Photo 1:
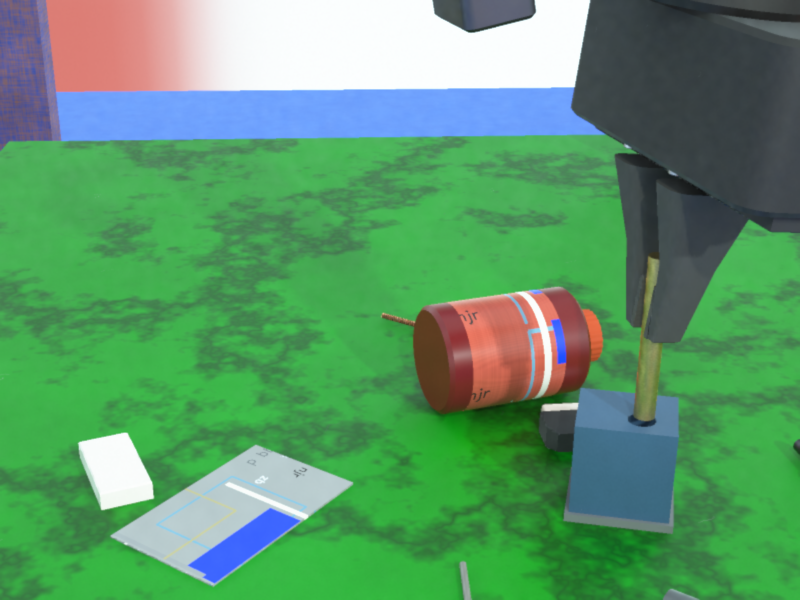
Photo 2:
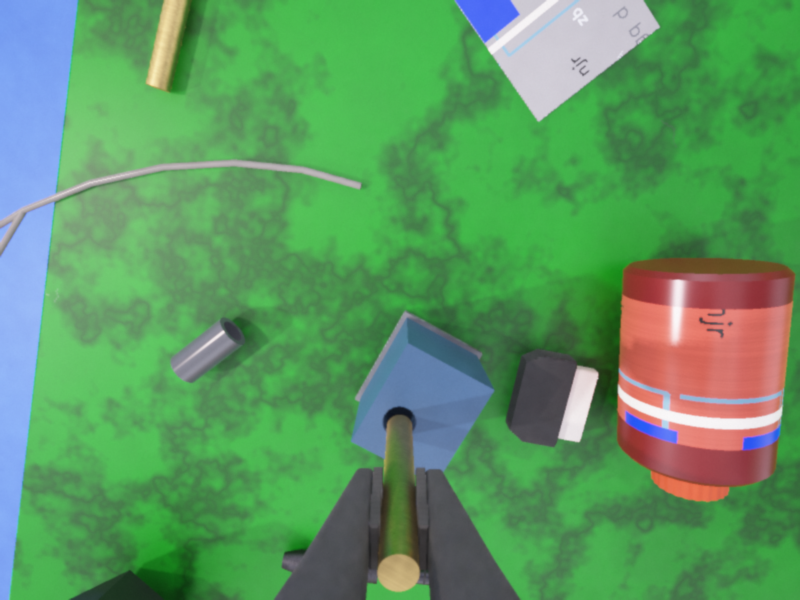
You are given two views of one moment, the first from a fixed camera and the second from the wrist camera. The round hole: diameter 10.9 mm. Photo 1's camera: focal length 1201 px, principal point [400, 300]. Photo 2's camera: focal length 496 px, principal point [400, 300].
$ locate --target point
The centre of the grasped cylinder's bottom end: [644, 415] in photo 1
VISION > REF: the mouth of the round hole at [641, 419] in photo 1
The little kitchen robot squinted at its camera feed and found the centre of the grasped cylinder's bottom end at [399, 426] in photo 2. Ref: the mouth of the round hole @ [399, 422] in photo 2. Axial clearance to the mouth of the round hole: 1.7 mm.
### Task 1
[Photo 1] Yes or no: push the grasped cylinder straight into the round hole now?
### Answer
Yes. It's lined up and straight, so push it straight in.
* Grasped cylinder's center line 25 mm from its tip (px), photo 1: [649, 358]
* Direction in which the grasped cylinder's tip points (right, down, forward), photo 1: [-0.01, 0.92, 0.39]
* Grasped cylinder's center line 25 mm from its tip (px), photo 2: [399, 465]
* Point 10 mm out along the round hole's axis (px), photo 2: [399, 435]
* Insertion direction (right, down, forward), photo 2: [0.00, -0.18, 0.98]
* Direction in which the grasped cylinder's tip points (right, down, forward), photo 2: [0.00, -0.19, 0.98]
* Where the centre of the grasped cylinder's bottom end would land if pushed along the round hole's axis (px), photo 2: [399, 424]
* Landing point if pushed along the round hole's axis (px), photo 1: [643, 419]
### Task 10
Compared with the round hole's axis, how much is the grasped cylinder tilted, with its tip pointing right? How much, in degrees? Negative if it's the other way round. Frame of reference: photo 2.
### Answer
0
